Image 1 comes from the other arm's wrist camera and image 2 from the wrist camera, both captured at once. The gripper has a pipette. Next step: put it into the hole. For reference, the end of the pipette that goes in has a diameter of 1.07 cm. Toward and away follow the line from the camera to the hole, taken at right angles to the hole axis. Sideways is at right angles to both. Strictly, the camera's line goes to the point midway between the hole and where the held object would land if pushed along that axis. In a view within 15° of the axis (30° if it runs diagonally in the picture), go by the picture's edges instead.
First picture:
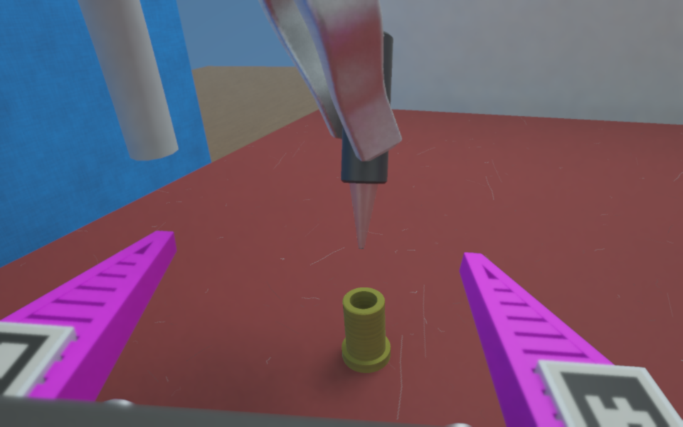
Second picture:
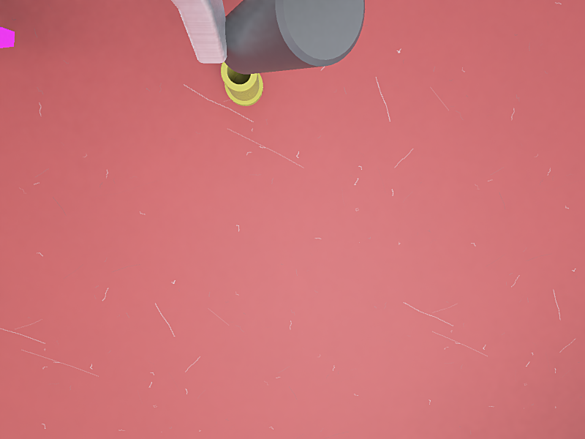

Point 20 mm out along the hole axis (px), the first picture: [361, 258]

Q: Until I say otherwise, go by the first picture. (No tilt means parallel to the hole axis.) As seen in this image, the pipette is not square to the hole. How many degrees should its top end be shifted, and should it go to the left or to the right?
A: 5 degrees, to the left

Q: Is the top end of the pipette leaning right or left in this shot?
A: Right.
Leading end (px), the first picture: [361, 248]
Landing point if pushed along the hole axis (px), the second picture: [235, 70]

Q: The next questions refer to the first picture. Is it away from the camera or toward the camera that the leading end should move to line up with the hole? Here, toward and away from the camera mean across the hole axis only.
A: Away

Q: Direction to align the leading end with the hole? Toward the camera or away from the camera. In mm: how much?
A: 1.8 mm away
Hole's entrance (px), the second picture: [239, 71]
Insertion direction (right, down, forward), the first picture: [0.07, 0.89, 0.46]
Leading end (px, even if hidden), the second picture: [227, 51]
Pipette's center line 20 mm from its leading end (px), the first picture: [363, 195]
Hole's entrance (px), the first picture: [363, 299]
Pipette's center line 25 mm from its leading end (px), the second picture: [244, 43]

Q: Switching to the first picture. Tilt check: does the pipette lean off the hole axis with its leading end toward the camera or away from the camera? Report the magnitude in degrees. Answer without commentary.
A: 22 degrees toward

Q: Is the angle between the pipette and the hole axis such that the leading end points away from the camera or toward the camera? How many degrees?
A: 22 degrees toward
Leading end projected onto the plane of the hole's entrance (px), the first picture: [364, 302]
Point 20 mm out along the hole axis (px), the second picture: [233, 57]
